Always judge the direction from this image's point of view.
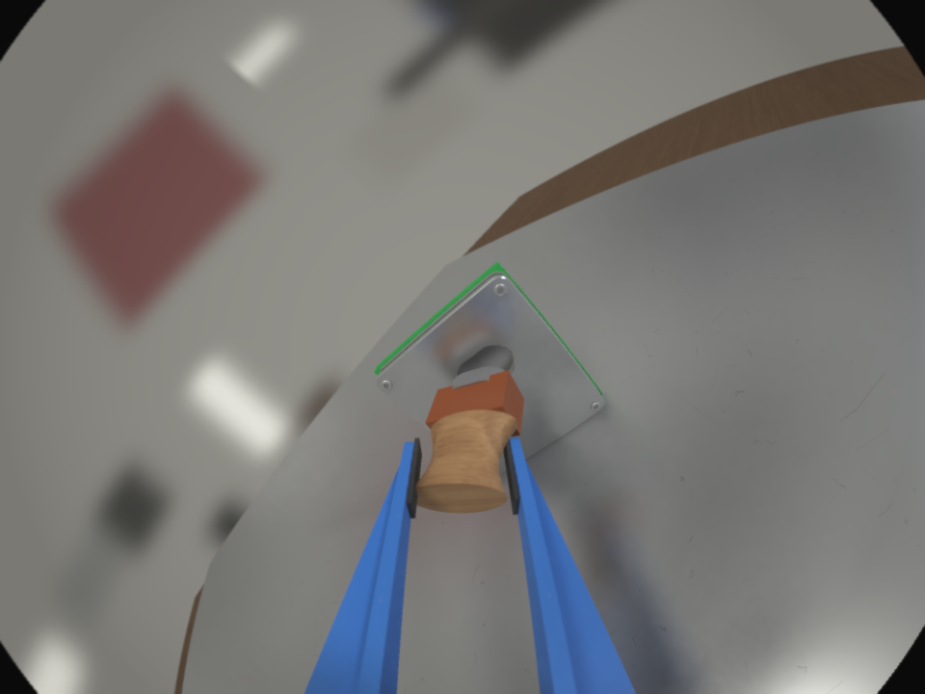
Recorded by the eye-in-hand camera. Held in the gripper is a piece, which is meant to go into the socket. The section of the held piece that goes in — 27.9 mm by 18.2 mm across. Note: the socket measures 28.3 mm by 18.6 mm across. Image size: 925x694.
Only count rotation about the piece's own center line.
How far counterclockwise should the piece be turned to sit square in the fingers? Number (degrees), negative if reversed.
-27

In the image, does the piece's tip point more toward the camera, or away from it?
away
